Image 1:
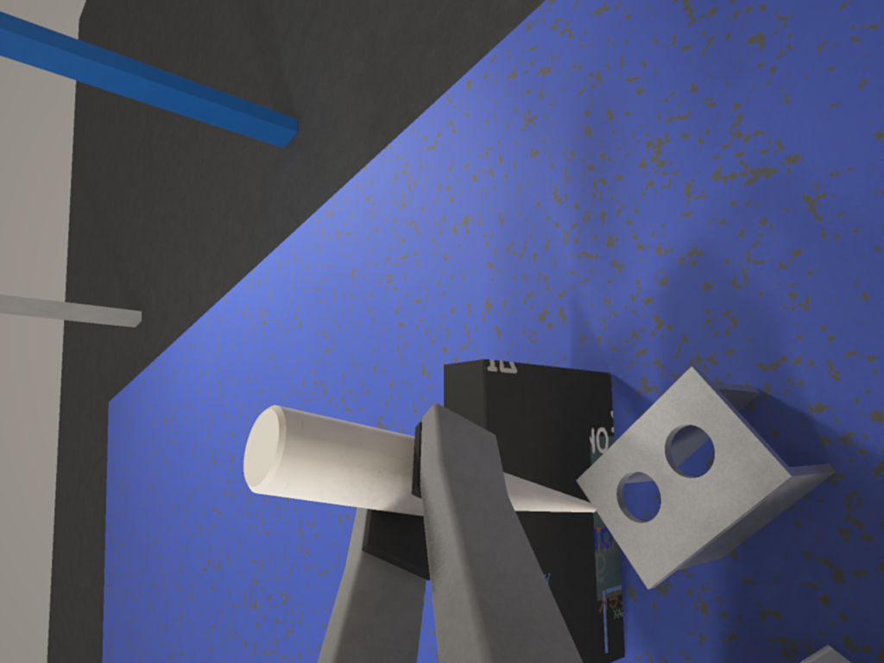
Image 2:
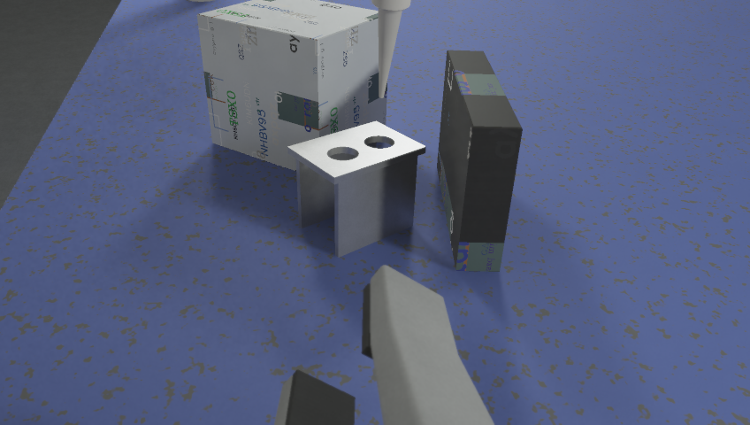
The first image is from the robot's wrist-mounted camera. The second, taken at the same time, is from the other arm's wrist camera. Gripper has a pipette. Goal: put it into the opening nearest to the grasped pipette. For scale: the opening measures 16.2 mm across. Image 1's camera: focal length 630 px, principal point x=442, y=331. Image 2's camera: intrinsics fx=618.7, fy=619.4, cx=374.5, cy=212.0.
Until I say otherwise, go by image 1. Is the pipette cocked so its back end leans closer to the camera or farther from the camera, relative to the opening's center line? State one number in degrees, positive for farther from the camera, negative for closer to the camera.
+1
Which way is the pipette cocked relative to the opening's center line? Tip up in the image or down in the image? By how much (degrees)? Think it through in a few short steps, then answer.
Tip at x=593, y=508
50 mm back along its center line: x=467, y=485
If it were straight, that would be at x=473, y=523
The difference has a component of 38.9 px up in the image
At about 4.15 px/mm, that's 38.9 / 4.15 = 9.4 mm
Its back end leans asin(9.4 / 50) = 11° that way, so its tip points down in the image
So: Down, 11°
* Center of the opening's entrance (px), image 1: x=638, y=497
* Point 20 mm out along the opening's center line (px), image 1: x=602, y=501
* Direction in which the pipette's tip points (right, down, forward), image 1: [0.77, 0.28, 0.57]
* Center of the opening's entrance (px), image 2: x=379, y=142
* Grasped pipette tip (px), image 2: x=381, y=96
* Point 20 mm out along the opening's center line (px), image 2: x=380, y=105
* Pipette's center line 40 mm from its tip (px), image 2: x=388, y=21
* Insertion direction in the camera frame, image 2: [-0.03, 0.86, 0.52]
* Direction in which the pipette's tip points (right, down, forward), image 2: [-0.08, 0.75, 0.66]
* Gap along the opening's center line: 24.2 mm
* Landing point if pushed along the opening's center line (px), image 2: x=379, y=140
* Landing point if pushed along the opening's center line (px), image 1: x=637, y=502
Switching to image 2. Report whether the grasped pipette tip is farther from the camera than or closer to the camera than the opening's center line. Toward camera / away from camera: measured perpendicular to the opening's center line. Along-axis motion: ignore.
Farther
